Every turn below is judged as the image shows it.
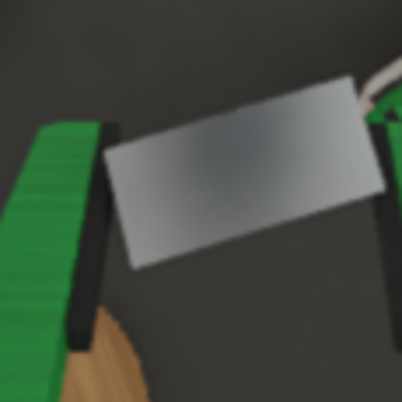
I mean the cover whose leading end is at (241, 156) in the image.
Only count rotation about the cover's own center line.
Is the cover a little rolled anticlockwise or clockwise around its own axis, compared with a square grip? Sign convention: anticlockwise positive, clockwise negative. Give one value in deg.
16

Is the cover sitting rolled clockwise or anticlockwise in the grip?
anticlockwise
